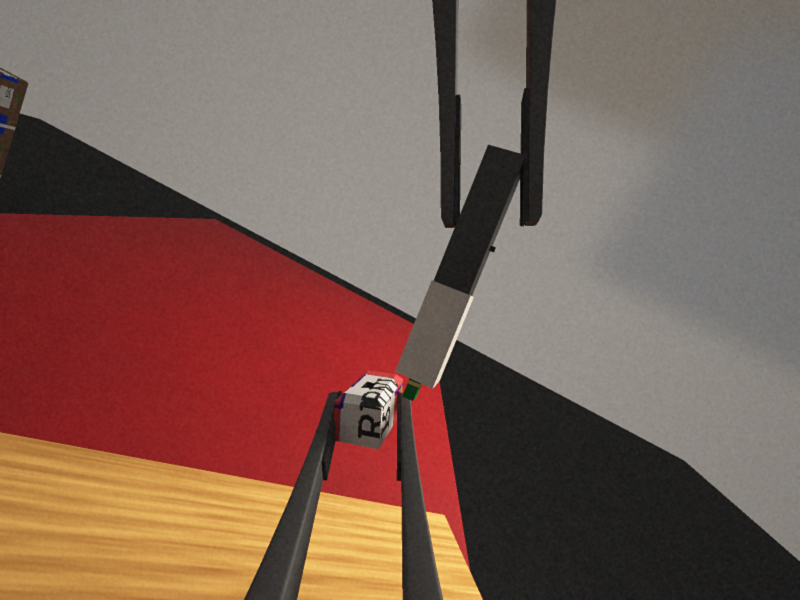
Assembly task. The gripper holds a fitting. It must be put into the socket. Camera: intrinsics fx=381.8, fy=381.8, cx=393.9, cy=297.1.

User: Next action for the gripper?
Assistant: Swing the fitting's rear end 17.7° to the left and 2.7° nearer to the camera, pivoting on its tip. Roll it 2.9° anticlockwise, as seen from its rear end. Move the fitting 13.1 mm to the left and 25.0 mm further from the camera. Then push it straight in.
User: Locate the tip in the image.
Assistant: (409, 396)
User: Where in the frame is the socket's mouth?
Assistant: (369, 385)
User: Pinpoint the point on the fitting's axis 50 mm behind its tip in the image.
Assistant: (476, 233)
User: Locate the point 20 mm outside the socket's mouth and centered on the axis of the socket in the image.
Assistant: (372, 329)
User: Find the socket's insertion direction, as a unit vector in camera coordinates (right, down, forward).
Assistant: [-0.07, 0.99, 0.12]
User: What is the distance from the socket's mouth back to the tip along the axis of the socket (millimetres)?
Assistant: 6.4 mm
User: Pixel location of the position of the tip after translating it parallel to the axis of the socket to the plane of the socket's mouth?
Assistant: (408, 418)
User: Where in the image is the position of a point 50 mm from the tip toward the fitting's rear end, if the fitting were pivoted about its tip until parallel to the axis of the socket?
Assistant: (422, 220)
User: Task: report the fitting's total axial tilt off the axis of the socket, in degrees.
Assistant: 17.9°
